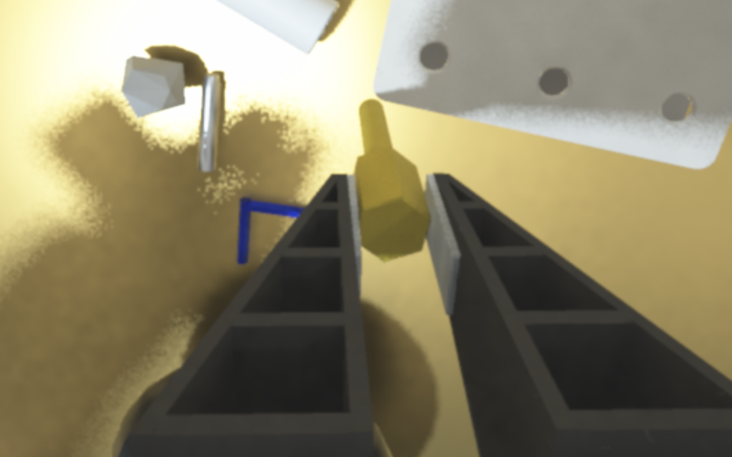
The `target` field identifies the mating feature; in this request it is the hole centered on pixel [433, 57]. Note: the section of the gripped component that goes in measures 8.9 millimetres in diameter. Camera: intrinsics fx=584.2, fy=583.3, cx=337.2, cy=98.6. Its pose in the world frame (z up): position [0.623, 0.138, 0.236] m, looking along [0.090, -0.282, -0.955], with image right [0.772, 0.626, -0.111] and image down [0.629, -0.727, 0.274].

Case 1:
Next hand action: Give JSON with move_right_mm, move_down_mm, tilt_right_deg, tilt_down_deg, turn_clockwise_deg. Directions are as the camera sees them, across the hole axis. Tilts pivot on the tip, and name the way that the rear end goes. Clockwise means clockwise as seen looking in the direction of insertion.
{"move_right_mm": 20.6, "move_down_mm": -18.3, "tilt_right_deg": -8, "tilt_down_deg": -7, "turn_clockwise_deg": 0}

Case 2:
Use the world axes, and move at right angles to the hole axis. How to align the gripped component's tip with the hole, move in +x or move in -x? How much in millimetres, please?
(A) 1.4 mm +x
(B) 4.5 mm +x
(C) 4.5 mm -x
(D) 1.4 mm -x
B

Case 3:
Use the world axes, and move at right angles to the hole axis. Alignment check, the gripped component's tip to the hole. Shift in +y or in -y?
+y

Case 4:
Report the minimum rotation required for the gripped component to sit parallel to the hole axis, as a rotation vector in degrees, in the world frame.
[-1, -10, 0]

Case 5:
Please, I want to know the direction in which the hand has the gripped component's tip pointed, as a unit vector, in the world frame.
[-0.18, 0.01, -0.98]

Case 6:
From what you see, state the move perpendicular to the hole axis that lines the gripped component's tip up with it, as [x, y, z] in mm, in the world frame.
[4.5, 27.2, 0.0]

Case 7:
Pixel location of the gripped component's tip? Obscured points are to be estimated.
[370, 109]

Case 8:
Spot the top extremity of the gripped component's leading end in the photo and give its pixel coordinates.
[371, 99]

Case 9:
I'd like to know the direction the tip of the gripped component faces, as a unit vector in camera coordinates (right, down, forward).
[-0.02, -0.39, 0.92]

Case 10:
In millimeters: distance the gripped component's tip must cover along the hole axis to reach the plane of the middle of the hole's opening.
Hard to tell when looking along the axis: about 0 to 18 mm. A side view would settle it.

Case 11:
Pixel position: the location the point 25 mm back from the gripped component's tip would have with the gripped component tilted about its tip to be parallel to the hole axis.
[366, 133]

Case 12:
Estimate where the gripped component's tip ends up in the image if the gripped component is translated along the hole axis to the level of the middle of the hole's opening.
[371, 107]
